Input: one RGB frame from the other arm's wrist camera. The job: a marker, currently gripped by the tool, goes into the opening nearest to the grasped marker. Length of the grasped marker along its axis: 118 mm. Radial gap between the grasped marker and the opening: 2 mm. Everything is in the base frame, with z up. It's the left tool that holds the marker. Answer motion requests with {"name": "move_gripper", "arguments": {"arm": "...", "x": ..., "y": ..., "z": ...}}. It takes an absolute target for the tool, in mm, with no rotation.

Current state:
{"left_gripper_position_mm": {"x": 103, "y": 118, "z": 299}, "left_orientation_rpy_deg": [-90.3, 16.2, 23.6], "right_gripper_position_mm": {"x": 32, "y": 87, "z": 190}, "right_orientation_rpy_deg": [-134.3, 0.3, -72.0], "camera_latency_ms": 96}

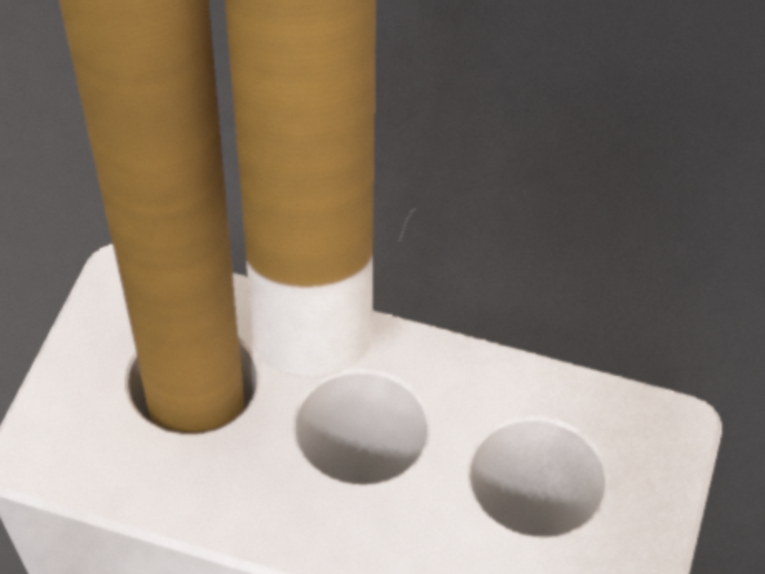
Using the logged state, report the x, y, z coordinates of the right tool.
{"x": 32, "y": 87, "z": 190}
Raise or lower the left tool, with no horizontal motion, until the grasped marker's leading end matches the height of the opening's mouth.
{"name": "move_gripper", "arguments": {"arm": "left", "x": 103, "y": 118, "z": 277}}
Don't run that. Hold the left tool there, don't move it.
{"name": "move_gripper", "arguments": {"arm": "left", "x": 103, "y": 118, "z": 299}}
